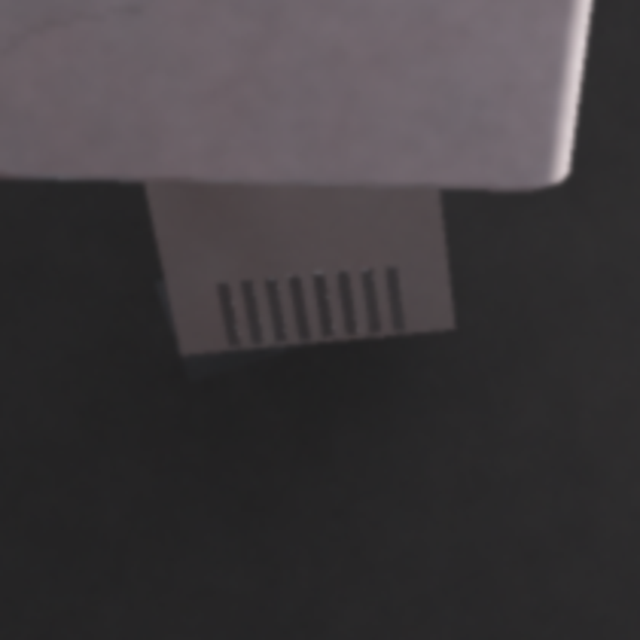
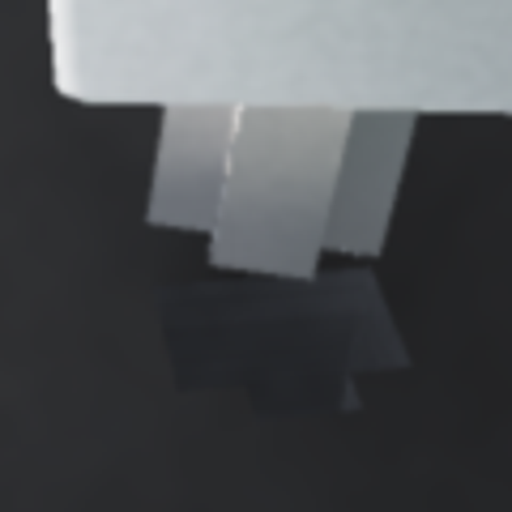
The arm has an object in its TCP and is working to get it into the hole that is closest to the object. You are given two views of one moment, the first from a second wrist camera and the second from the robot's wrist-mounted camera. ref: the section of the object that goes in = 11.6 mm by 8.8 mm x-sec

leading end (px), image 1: (316, 292)
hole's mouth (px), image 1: (291, 293)
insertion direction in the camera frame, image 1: [0.12, 0.86, 0.50]
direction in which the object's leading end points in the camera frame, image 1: [0.13, 0.87, 0.47]
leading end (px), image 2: (266, 196)
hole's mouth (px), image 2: (280, 326)
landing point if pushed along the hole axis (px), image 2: (254, 258)
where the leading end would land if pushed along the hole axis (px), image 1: (327, 361)
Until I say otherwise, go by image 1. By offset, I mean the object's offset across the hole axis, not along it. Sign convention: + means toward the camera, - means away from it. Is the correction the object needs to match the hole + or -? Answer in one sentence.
The correction is -.
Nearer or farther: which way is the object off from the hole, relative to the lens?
Nearer
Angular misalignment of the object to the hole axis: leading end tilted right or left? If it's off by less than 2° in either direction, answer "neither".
neither
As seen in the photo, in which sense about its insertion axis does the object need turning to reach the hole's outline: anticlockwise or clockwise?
anticlockwise
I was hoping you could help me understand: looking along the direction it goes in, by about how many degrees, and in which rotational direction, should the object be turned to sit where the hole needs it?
17° counterclockwise
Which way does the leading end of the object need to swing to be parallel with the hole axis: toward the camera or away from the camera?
away
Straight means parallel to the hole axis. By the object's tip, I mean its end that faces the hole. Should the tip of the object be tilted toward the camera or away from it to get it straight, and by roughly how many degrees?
Away from the camera, 2°
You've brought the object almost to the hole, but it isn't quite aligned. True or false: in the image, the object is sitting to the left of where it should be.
False
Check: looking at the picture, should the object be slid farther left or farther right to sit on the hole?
Farther left
